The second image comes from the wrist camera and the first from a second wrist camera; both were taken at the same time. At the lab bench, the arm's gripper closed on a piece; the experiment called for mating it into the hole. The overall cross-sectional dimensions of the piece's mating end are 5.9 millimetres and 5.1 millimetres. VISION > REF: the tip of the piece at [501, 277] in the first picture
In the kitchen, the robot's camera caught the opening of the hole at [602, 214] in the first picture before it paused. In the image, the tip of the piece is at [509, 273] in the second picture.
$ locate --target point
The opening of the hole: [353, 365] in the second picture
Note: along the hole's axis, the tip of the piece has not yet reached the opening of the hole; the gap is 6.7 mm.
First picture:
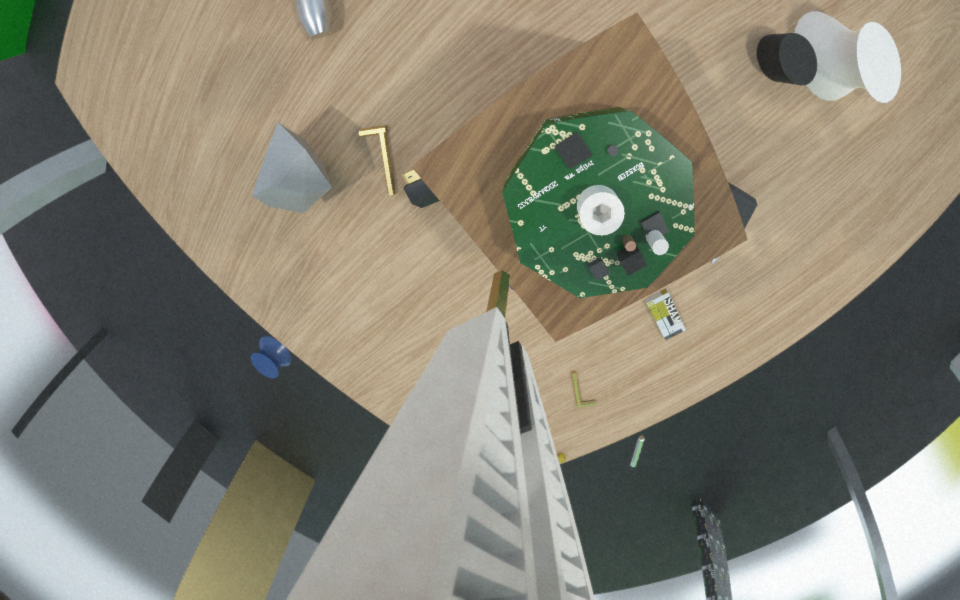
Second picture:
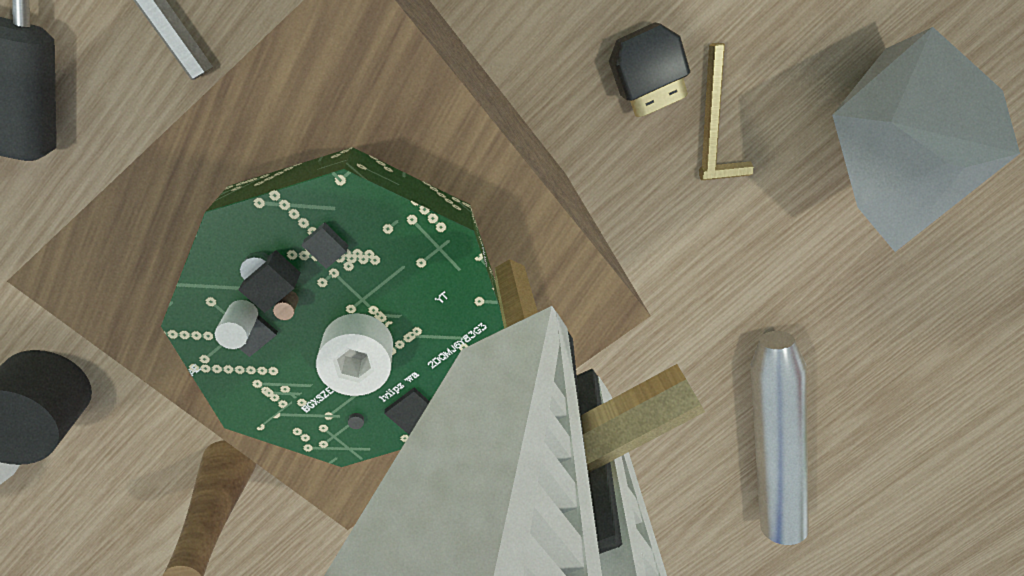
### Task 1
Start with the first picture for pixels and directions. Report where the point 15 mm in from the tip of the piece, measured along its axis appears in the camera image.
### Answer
[497, 304]

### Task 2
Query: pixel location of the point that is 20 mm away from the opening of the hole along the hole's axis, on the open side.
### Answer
[614, 241]

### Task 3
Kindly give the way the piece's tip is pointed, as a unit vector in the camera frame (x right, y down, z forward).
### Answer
[0.14, -0.55, 0.82]

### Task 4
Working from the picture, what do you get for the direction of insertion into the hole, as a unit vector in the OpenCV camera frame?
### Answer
[0.14, -0.55, 0.82]

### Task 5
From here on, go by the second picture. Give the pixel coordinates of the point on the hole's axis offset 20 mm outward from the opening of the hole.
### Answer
[341, 430]

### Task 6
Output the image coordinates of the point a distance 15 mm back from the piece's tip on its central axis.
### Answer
[519, 314]

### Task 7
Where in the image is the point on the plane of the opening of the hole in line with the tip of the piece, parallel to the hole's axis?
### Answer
[505, 258]

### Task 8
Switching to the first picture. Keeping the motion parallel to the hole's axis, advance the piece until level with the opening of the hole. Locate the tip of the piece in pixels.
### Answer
[503, 267]

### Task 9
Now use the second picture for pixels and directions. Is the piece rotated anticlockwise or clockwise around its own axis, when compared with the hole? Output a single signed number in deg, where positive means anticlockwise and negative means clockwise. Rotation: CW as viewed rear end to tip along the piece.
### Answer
-7

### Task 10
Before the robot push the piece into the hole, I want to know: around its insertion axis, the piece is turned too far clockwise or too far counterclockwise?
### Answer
Too far clockwise

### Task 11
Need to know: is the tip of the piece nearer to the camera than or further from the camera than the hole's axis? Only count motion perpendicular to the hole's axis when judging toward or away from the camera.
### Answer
nearer

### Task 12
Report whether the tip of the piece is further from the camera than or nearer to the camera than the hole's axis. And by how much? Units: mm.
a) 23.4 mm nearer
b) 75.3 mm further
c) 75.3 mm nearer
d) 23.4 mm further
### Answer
a

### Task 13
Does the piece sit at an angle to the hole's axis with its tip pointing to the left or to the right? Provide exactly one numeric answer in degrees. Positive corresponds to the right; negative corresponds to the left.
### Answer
0
